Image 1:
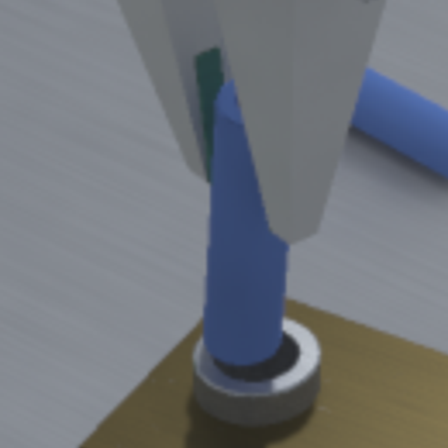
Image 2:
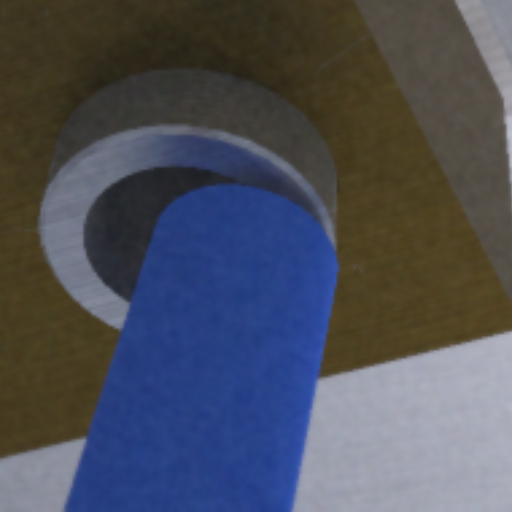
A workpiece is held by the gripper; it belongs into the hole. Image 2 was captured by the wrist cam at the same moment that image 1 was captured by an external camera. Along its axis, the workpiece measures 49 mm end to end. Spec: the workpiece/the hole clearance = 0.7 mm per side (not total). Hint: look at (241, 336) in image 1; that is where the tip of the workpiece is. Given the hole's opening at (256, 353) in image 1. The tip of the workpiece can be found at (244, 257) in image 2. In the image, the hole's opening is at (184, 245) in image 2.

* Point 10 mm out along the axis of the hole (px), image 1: (256, 304)
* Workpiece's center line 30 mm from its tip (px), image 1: (251, 195)
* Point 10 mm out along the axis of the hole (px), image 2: (169, 359)
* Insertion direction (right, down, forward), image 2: [0.13, -0.52, 0.84]
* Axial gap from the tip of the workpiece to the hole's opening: 1 mm
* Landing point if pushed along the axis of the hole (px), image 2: (245, 248)
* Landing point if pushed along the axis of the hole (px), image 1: (242, 341)
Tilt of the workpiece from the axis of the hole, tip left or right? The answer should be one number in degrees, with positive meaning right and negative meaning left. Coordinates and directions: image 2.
6
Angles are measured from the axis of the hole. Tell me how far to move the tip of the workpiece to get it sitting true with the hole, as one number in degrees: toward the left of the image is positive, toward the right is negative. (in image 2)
6°
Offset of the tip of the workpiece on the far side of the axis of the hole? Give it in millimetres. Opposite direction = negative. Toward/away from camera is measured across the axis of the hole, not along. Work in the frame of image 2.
0
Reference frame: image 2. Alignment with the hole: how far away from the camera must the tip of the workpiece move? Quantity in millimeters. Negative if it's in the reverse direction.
0
